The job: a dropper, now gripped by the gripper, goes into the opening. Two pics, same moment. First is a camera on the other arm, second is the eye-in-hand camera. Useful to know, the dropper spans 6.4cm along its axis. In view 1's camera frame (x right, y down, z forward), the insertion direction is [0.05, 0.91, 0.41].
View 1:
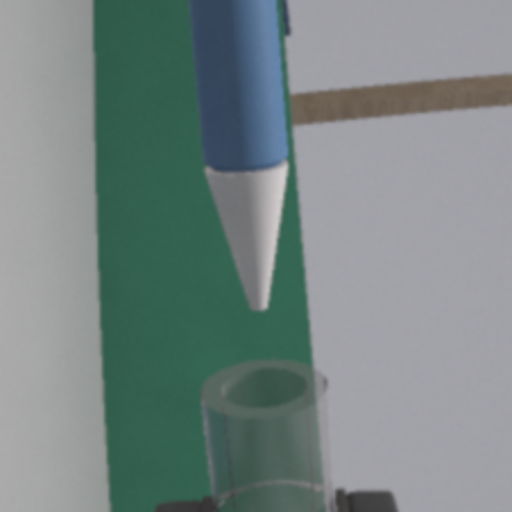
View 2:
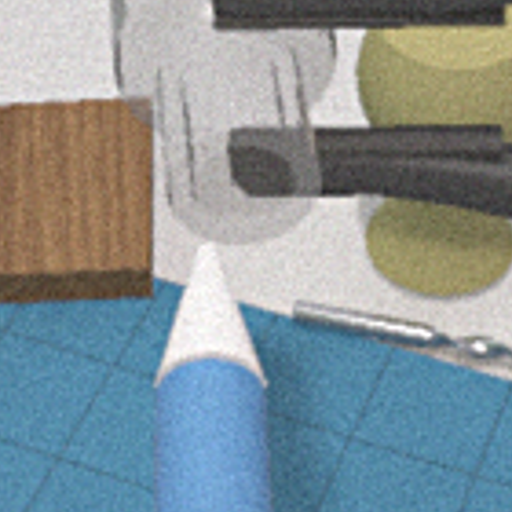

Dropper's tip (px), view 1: x=258, y=307
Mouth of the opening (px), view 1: x=264, y=387
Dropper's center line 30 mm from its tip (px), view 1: x=239, y=79
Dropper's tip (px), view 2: x=207, y=251
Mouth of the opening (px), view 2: x=244, y=187
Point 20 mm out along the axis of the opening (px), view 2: x=263, y=318
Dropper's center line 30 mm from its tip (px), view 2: x=212, y=479
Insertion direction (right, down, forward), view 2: [-0.11, -0.69, 0.71]
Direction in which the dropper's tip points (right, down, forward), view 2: [-0.05, -0.71, 0.70]
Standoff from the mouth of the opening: 9.4 mm
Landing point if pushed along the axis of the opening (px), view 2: x=200, y=193
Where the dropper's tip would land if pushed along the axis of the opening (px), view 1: x=264, y=371
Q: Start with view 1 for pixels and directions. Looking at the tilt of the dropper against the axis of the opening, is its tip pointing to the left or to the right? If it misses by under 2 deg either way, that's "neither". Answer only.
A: neither
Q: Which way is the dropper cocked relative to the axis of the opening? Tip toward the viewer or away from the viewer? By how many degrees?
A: Toward, 4 deg
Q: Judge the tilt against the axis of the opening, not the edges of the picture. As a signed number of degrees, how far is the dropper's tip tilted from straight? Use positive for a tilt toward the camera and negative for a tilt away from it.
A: +4°
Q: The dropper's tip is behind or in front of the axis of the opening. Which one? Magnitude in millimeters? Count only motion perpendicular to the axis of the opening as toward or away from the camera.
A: Behind, 4.7 mm
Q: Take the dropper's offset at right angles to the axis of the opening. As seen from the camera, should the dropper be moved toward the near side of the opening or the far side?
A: near
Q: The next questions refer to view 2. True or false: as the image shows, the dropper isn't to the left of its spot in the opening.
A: False
